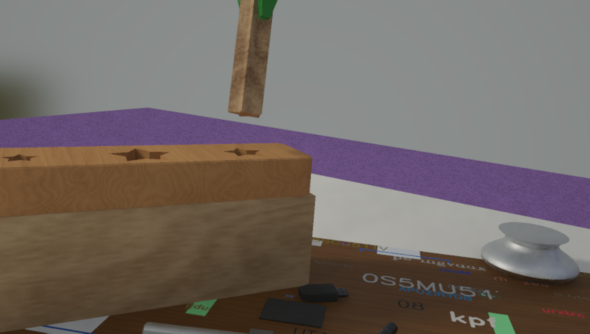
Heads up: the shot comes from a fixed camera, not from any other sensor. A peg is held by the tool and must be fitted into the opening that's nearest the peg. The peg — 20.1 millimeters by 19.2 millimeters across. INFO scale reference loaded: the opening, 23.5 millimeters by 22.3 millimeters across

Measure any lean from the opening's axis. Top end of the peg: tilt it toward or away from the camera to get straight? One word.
toward

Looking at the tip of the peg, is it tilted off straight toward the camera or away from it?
Toward

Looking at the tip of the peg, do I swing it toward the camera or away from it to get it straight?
Away

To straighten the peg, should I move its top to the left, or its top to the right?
Top to the left
